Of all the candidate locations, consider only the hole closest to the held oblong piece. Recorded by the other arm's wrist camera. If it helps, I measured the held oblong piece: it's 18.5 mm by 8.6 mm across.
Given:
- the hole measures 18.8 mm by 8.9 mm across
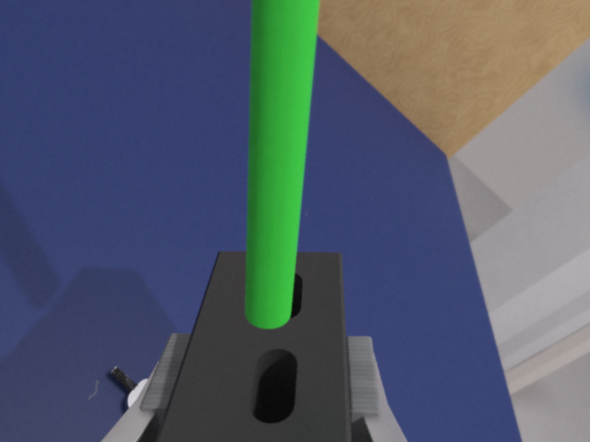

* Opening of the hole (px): (274, 383)
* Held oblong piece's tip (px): (269, 293)
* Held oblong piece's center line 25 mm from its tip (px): (275, 184)
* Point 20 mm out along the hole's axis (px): (270, 310)
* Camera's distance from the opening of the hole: 10.7 cm
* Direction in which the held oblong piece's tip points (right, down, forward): [-0.09, 0.84, 0.53]
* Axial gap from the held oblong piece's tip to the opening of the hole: 19.4 mm
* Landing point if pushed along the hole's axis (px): (273, 362)
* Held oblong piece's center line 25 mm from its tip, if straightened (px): (261, 180)

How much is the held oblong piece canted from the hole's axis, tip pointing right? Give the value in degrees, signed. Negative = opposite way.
-5

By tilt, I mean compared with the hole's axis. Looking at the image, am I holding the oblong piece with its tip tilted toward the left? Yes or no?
Yes

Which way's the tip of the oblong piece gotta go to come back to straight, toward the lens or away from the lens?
Toward

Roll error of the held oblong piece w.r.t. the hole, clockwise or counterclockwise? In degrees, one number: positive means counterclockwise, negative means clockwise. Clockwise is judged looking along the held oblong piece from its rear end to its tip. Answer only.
+4

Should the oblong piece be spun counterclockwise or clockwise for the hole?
Clockwise

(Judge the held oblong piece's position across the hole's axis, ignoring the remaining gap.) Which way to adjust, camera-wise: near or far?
Near.

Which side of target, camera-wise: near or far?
Far.
